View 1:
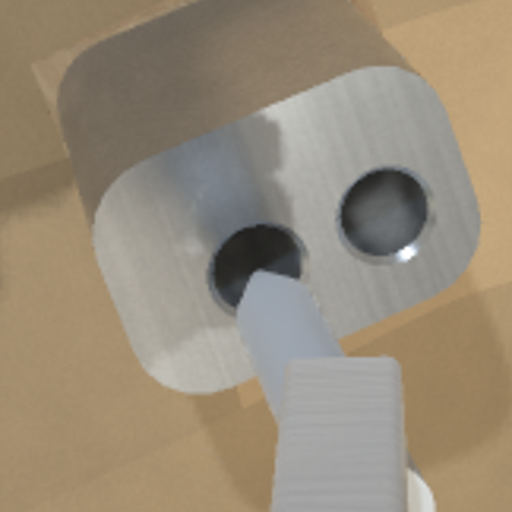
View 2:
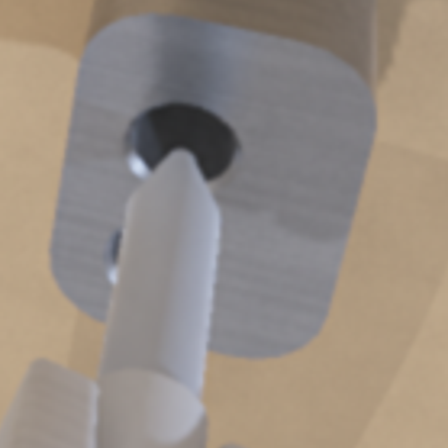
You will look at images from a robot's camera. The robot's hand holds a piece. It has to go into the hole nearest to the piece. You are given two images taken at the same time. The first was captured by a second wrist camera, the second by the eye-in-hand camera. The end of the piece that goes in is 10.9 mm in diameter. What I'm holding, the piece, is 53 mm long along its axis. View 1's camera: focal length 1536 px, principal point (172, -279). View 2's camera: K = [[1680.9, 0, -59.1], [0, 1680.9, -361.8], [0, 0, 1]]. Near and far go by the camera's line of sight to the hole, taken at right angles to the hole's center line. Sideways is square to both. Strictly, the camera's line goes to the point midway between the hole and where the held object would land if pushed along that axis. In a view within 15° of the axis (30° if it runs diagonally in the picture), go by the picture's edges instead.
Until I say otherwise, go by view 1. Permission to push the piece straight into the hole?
Yes. It's lined up and straight, so push it straight in.
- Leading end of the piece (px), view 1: (259, 279)
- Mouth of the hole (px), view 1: (259, 271)
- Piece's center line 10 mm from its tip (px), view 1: (277, 316)
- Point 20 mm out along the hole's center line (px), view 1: (295, 346)
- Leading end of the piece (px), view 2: (181, 158)
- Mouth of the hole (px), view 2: (182, 149)
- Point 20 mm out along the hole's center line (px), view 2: (165, 269)
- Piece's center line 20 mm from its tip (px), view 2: (164, 279)
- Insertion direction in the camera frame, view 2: [0.22, -0.41, 0.88]
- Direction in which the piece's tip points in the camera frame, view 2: [0.23, -0.41, 0.88]
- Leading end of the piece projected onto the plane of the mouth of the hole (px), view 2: (183, 147)
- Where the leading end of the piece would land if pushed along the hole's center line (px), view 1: (256, 272)
